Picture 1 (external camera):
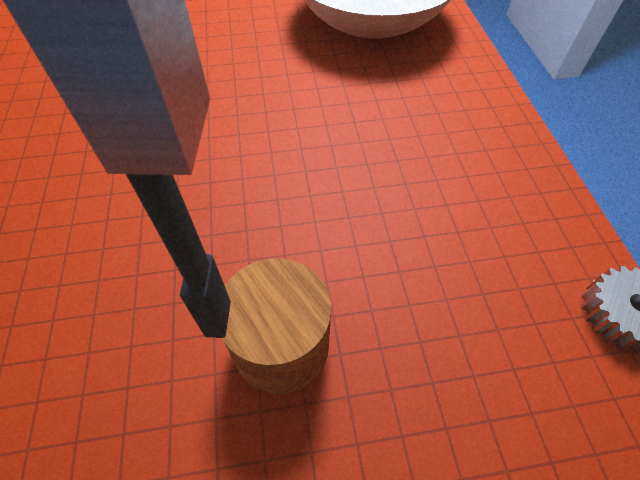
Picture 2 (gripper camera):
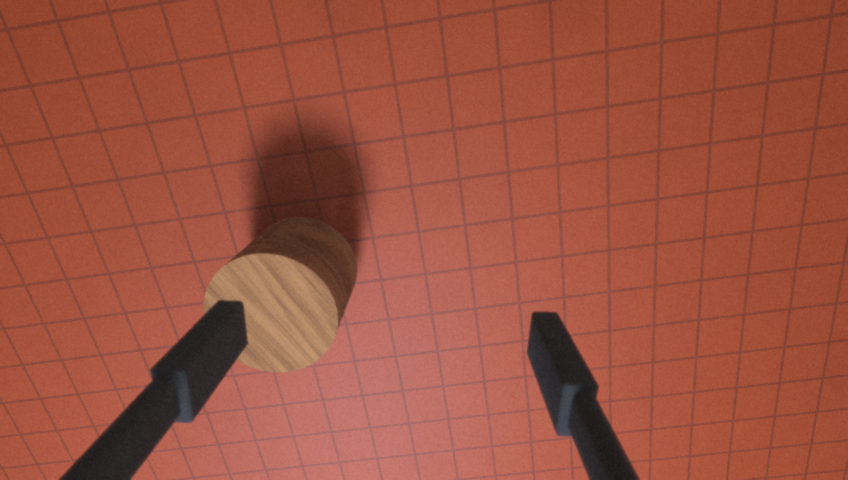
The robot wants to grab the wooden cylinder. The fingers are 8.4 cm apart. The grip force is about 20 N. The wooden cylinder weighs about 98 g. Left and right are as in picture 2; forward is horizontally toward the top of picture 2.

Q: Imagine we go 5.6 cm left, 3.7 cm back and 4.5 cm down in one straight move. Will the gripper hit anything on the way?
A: No
